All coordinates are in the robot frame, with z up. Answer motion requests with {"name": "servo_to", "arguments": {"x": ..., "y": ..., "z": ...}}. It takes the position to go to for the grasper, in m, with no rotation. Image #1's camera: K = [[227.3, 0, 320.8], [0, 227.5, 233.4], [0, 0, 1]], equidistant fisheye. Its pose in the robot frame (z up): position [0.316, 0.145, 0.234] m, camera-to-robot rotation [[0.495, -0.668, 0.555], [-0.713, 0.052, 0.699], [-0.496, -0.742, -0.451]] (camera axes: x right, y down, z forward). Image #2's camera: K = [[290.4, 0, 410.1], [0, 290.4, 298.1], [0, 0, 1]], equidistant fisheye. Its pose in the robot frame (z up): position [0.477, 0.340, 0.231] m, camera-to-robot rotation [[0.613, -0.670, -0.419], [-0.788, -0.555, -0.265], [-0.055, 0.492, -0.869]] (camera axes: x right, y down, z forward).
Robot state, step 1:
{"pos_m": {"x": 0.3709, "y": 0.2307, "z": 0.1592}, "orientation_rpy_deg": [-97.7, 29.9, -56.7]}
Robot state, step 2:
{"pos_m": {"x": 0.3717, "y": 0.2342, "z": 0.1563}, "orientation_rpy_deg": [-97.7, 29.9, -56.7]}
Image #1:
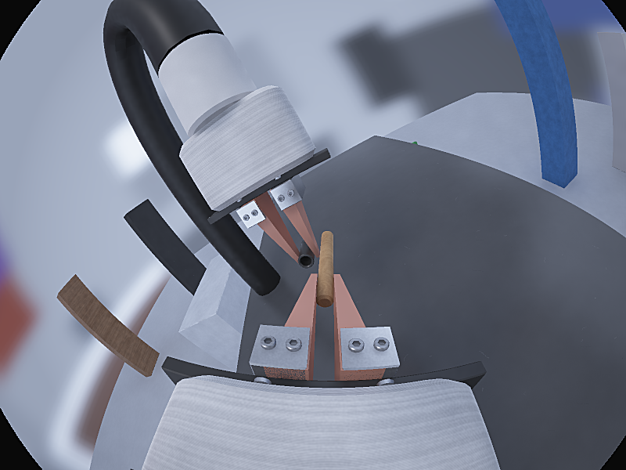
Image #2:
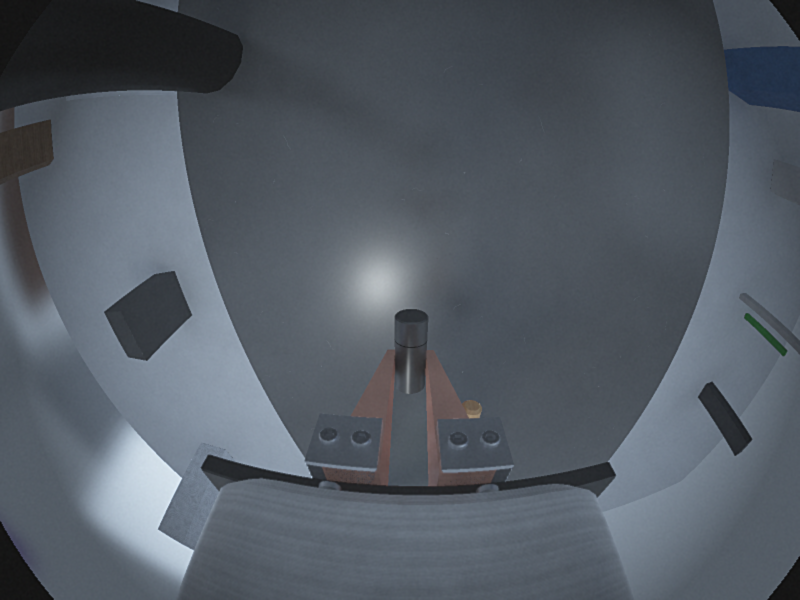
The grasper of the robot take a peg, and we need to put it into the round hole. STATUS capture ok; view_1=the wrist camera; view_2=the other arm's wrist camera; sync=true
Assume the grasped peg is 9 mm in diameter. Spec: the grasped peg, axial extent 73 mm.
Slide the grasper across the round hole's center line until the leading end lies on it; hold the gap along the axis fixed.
{"name": "servo_to", "arguments": {"x": 0.3542, "y": 0.2550, "z": 0.1441}}
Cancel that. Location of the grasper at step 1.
{"x": 0.3709, "y": 0.2307, "z": 0.1592}
